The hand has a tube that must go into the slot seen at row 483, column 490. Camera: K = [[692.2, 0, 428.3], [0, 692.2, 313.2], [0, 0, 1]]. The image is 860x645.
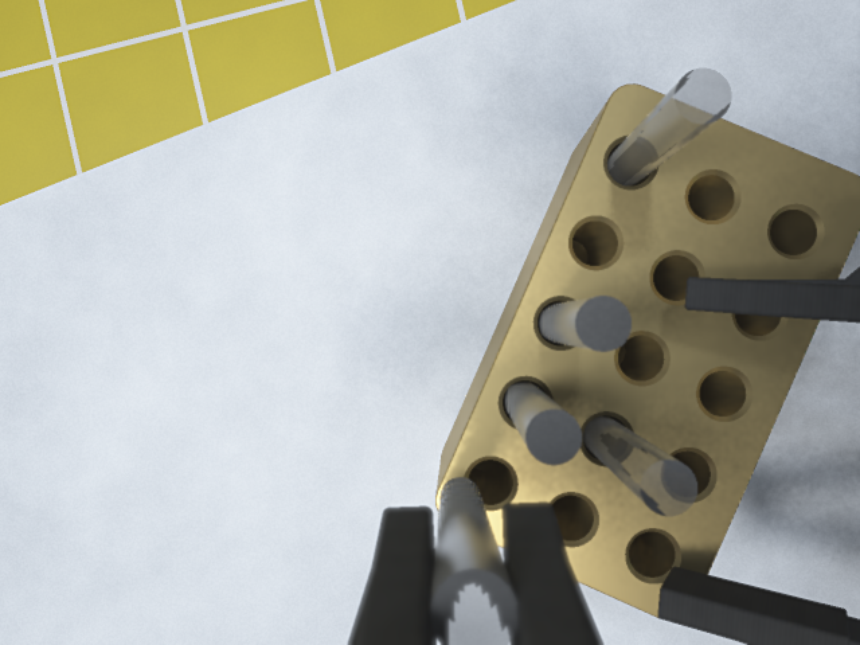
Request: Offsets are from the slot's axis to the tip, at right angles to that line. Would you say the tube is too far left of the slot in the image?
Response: Yes

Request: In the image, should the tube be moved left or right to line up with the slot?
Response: Right

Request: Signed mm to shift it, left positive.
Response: -8.5 mm

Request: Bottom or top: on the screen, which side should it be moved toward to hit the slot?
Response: top

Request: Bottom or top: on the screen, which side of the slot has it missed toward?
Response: bottom

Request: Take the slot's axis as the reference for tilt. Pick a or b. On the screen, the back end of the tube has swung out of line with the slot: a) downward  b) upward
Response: b
